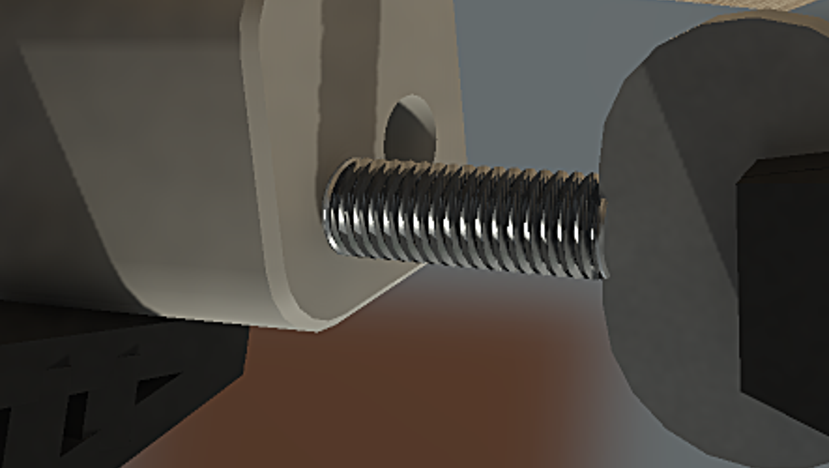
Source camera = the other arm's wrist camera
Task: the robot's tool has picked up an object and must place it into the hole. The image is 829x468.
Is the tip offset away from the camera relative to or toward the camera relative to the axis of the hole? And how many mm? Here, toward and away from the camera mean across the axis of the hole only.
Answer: toward, 6.7 mm

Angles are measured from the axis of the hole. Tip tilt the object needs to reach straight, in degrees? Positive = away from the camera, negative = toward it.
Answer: +1.8°

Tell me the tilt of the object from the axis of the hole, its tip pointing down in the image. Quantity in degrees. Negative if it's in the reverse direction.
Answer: -1.4
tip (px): (348, 205)
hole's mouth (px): (411, 142)
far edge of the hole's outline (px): (436, 145)
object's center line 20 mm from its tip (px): (670, 232)
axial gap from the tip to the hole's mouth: 0.3 mm
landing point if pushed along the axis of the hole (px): (345, 205)
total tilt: 2.3 deg
